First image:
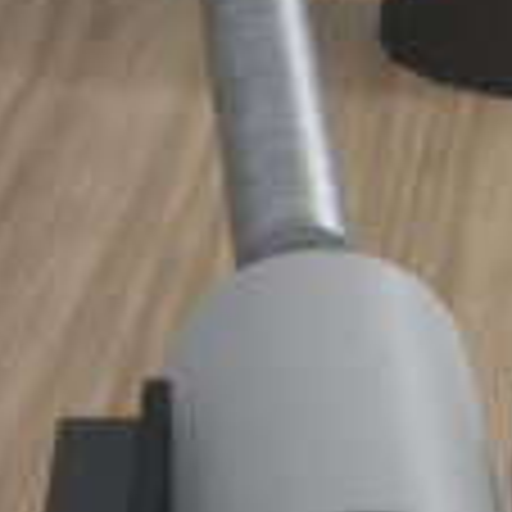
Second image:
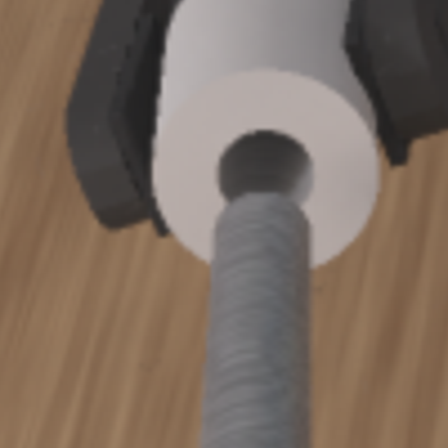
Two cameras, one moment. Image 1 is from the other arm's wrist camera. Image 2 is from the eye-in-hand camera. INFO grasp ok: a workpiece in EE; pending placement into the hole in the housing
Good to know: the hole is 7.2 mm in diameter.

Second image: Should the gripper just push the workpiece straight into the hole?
Yes. It's lined up and straight, so guide it straight in.
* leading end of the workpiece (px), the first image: (298, 281)
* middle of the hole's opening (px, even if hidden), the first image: (313, 381)
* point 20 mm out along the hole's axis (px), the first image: (283, 194)
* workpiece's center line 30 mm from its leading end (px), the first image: (258, 36)
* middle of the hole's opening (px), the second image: (265, 175)
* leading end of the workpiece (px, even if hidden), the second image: (262, 232)
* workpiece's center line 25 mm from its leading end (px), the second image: (257, 399)
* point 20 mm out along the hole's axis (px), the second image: (262, 296)
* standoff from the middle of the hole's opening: 10.0 mm
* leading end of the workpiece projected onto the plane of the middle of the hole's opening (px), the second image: (264, 174)
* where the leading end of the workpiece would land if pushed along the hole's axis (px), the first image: (314, 380)
